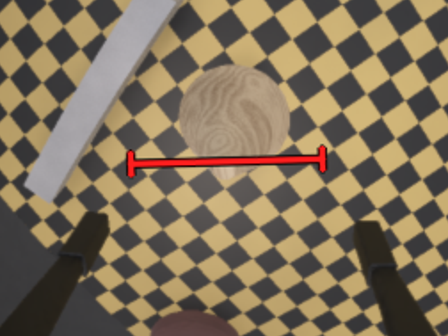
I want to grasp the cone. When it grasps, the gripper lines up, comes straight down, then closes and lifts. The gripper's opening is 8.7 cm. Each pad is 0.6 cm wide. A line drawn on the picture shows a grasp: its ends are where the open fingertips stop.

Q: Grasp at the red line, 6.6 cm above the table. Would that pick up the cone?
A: Yes
